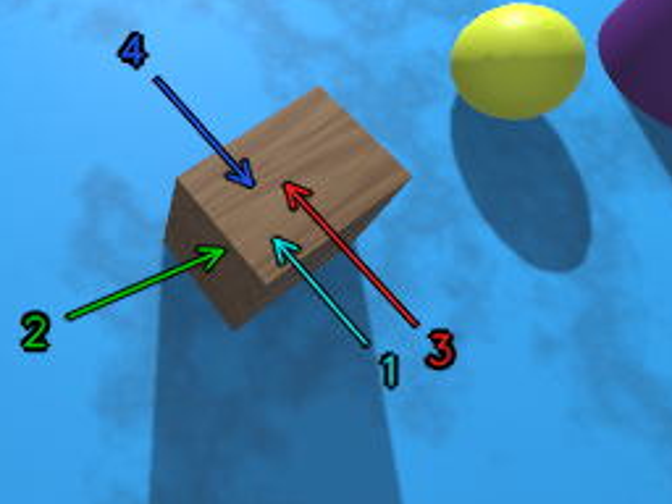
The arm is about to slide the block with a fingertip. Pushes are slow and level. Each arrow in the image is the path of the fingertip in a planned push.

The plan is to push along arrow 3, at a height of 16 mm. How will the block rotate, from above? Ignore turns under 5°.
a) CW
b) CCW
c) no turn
b
